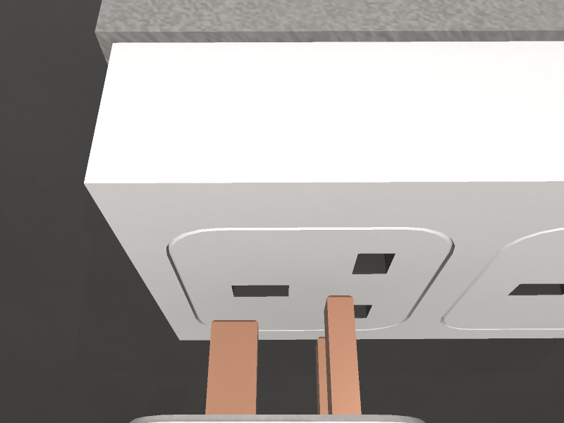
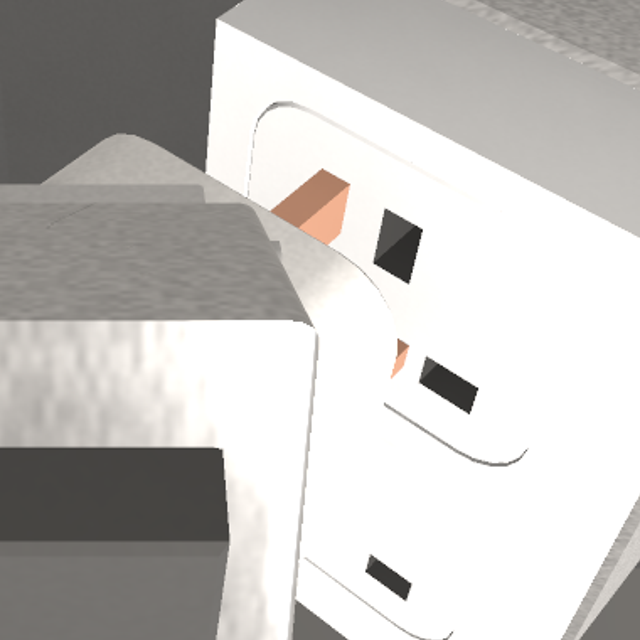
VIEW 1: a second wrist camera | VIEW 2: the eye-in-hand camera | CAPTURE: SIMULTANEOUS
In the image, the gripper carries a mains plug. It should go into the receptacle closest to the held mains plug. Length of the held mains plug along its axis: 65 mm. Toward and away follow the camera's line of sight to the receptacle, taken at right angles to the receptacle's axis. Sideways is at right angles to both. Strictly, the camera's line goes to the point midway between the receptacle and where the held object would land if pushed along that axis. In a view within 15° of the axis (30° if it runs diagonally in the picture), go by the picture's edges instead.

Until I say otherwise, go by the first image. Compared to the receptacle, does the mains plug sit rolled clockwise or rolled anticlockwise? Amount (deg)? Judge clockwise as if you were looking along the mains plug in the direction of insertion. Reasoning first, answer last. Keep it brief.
Across its tip, its midline runs from [212, 322] to [343, 322]
Matched to the receptacle, that would run from [212, 322] to [343, 322]
So it's rolled about 0°
=> 0°
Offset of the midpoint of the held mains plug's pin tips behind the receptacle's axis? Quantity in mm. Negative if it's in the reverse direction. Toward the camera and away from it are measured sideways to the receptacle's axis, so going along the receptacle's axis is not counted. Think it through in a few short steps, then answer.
The first image: tip at [278, 322], receptacle at [305, 290]
The second image: tip at [325, 244], receptacle at [387, 289]
Let g be the gap along the axis, d the offset away from the first image's camera, and s the offset to the right in the first image
s ≈ -4.8 mm
In the first image it looks 5.5 mm out along the axis: 0.94 g + 0.35 d + 0.01 s = 5.5
In the second image it looks -9.1 mm across the axis (down is positive): -0.91 d + 0.41 s = -9.1
Solving: g = 3.0 mm, d = 7.8 mm
=> 7.8
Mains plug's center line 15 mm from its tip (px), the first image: [277, 412]
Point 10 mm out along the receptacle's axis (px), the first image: [307, 351]
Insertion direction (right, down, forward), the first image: [-0.01, -0.87, 0.49]
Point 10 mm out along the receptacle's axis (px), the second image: [338, 334]
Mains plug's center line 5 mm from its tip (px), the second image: [301, 265]
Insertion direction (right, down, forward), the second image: [0.69, -0.54, 0.48]
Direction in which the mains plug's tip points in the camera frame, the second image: [0.68, -0.55, 0.49]
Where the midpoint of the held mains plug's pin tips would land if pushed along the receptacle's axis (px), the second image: [339, 232]
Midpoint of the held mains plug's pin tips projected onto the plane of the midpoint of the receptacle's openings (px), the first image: [277, 306]
